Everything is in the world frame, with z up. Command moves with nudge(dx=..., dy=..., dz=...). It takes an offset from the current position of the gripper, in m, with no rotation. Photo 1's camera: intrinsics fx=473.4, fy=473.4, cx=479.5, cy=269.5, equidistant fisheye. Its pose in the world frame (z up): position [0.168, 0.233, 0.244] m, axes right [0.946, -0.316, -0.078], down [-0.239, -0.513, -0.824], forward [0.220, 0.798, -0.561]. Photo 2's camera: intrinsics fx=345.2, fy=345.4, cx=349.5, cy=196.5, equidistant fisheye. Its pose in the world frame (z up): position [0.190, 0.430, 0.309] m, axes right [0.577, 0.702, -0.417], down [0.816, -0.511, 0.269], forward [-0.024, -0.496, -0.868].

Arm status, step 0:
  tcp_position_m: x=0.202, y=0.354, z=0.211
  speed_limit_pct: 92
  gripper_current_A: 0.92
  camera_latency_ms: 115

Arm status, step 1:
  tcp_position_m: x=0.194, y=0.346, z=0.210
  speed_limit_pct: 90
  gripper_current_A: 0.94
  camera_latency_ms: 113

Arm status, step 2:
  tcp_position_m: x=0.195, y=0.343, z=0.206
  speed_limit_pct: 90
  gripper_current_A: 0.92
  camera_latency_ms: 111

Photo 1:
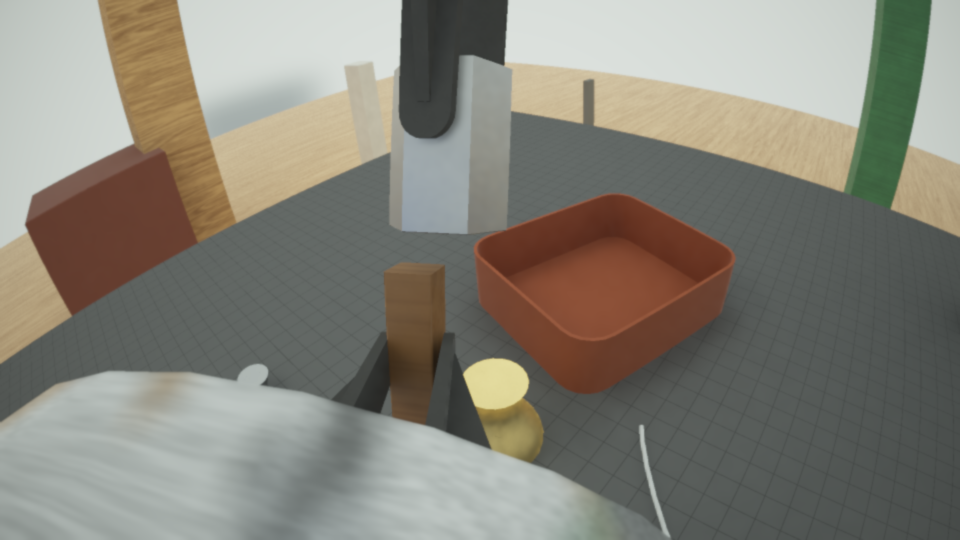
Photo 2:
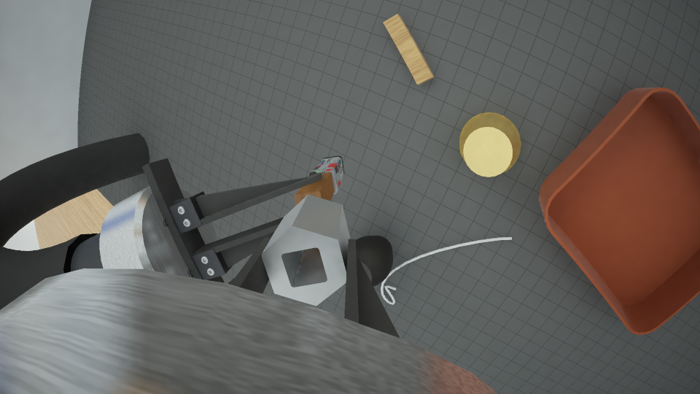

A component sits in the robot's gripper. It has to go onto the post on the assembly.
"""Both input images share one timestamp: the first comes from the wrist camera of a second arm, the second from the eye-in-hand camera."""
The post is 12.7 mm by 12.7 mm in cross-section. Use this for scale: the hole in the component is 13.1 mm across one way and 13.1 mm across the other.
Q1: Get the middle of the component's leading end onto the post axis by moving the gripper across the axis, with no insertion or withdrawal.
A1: nudge(dx=-0.008, dy=0.001, dz=0.001)
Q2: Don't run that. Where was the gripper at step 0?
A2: x=0.202, y=0.354, z=0.211
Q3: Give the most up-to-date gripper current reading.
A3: 0.92 A
